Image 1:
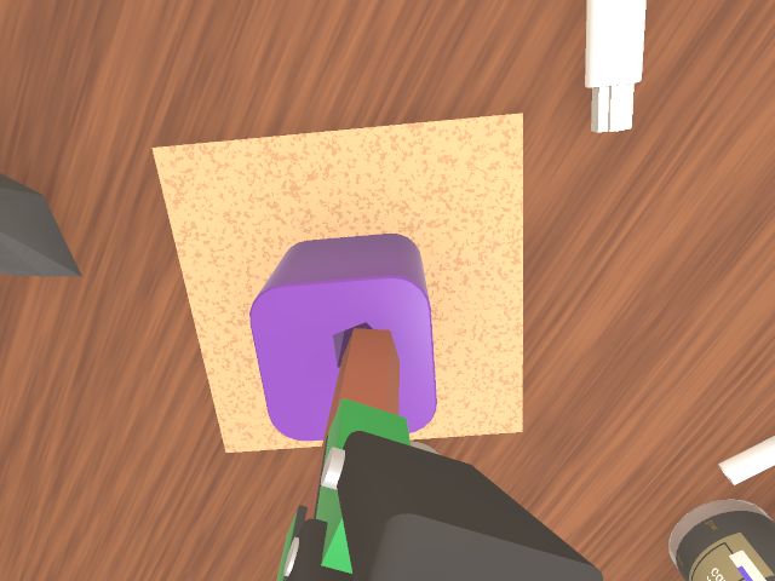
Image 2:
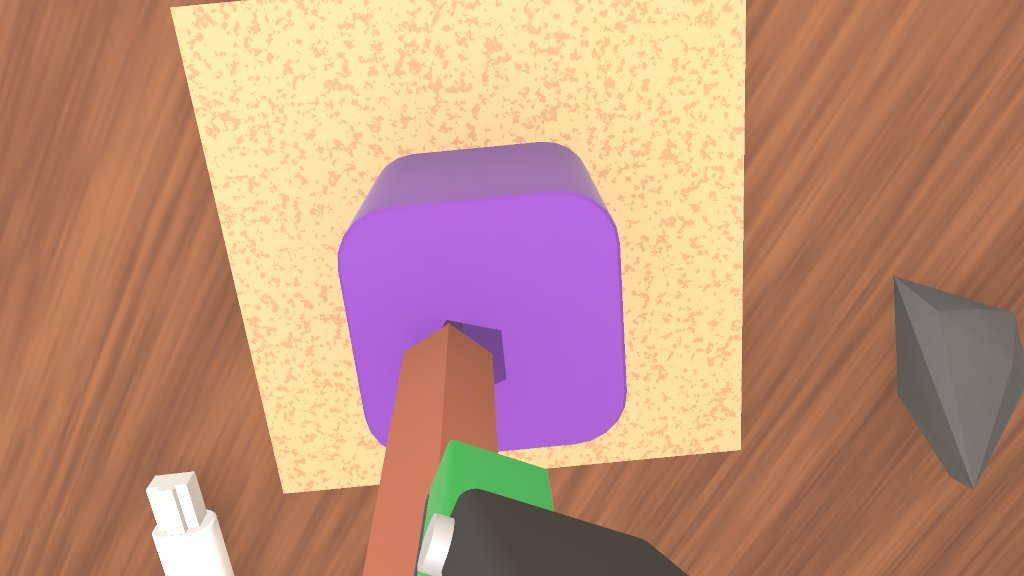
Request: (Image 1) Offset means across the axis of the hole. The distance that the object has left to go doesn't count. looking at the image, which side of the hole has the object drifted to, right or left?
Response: right
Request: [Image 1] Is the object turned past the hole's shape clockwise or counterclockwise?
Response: clockwise
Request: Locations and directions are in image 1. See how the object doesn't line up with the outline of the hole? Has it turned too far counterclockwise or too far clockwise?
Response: clockwise
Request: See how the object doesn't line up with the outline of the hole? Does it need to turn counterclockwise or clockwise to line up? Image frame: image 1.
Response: counterclockwise
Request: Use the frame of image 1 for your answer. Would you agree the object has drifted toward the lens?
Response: Yes
